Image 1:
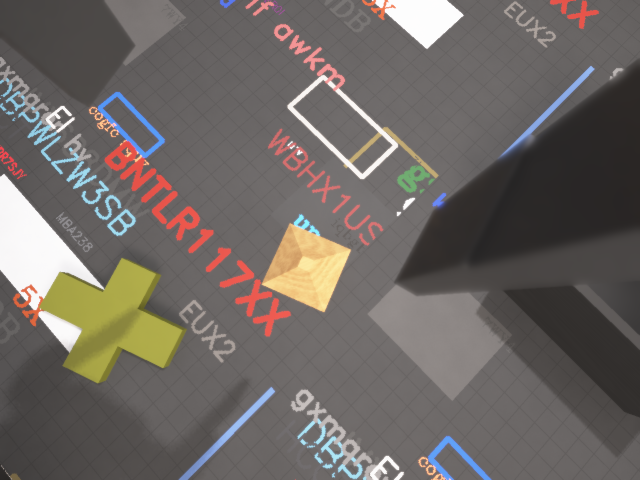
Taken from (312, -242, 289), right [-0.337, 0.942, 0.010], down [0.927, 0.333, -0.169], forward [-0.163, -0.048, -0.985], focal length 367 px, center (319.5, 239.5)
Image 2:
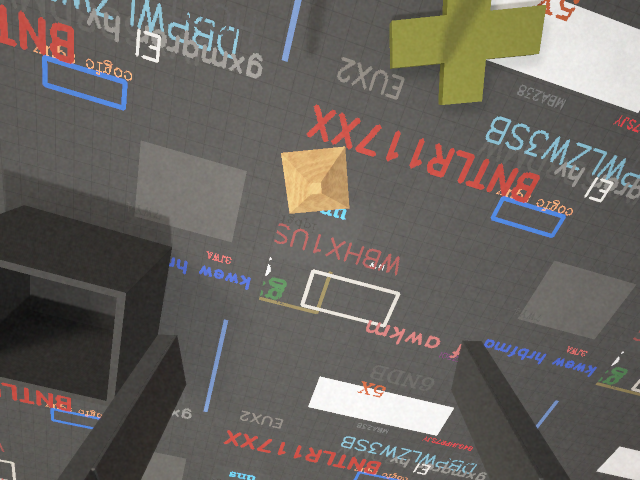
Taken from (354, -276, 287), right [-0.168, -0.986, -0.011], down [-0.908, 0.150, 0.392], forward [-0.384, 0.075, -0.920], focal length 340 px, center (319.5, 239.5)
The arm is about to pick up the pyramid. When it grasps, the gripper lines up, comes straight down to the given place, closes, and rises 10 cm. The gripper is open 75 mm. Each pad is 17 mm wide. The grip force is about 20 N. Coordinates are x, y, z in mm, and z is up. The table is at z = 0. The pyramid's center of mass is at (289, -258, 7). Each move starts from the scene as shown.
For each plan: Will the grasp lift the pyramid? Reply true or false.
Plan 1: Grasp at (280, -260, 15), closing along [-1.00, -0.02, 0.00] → false
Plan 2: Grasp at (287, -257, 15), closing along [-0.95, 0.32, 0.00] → false
